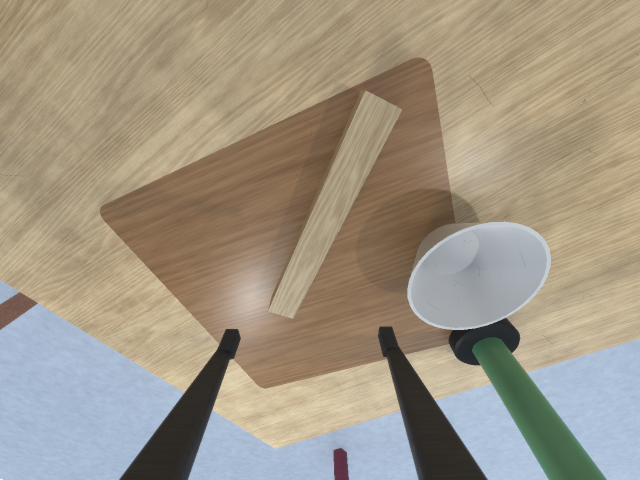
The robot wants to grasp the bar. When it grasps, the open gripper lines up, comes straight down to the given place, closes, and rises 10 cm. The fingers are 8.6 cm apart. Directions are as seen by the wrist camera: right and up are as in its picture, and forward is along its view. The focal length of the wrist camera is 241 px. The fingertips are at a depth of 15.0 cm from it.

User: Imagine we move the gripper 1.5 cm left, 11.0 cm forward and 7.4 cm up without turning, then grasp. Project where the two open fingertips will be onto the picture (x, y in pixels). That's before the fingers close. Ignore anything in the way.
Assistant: (259, 225) and (339, 224)

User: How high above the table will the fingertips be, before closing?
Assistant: 1.0 cm

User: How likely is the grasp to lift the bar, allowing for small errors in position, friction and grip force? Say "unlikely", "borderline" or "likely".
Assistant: borderline

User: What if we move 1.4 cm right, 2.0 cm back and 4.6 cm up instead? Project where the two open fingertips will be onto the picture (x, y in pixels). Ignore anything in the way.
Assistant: (252, 263) and (412, 260)

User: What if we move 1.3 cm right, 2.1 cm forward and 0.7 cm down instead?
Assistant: (268, 332) and (389, 330)

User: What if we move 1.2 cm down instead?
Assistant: (239, 352) and (378, 350)

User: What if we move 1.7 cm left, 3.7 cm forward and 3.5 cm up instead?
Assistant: (233, 269) and (344, 267)

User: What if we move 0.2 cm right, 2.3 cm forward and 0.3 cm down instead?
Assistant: (253, 325) and (373, 323)

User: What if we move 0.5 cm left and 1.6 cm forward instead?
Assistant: (240, 324) and (365, 322)

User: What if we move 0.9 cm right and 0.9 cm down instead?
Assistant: (255, 348) and (393, 346)

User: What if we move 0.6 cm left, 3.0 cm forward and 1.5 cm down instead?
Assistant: (244, 337) and (359, 336)
